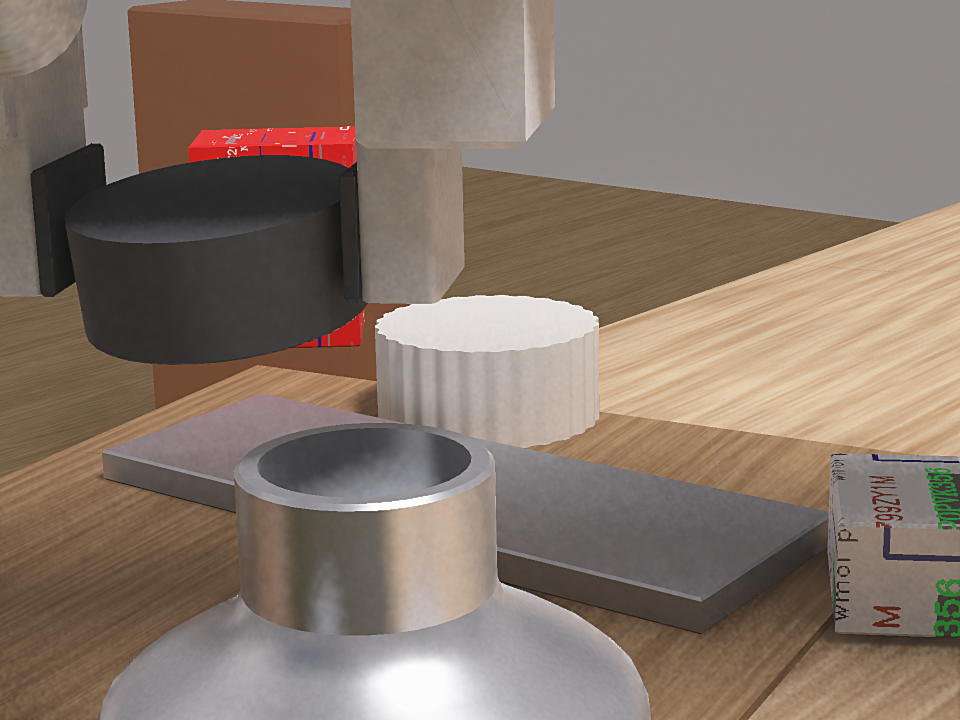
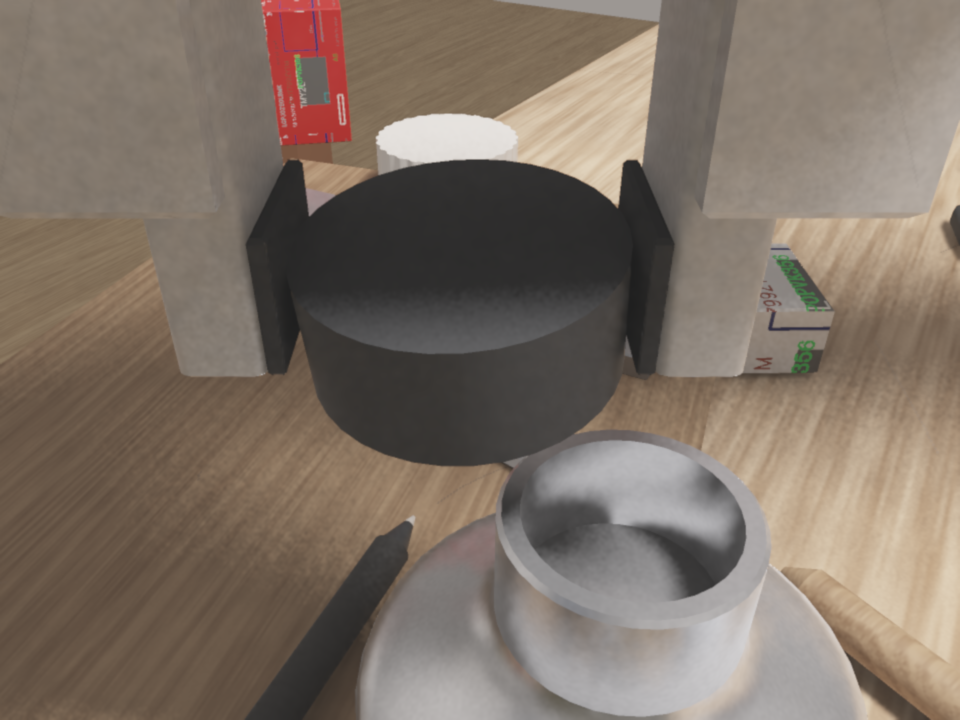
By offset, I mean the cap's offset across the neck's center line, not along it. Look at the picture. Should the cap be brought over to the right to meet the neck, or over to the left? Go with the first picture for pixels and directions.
right

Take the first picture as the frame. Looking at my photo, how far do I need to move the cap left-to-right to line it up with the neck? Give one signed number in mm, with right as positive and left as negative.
+15.4 mm

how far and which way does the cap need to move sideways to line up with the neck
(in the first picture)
15.4 mm right

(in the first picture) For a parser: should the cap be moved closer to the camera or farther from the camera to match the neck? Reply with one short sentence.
It should be moved closer to the camera.

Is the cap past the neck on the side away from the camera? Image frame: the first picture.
Yes

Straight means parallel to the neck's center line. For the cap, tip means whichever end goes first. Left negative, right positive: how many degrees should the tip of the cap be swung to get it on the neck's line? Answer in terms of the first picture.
-5°

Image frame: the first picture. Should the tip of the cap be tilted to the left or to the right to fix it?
The tip should be tilted to the left.

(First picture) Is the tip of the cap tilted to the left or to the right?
The tip is tilted to the right.

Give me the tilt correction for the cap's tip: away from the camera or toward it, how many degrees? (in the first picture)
Toward the camera, 5°
